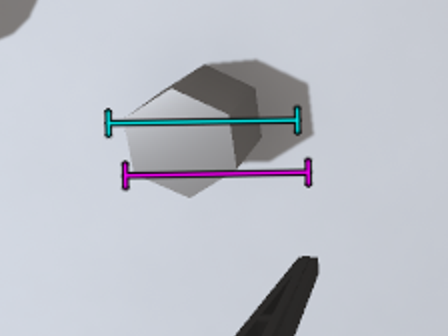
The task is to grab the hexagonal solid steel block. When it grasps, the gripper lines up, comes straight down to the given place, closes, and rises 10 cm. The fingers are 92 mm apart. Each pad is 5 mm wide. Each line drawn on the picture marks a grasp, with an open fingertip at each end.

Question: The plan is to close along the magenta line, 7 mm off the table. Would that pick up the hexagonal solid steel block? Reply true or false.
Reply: false
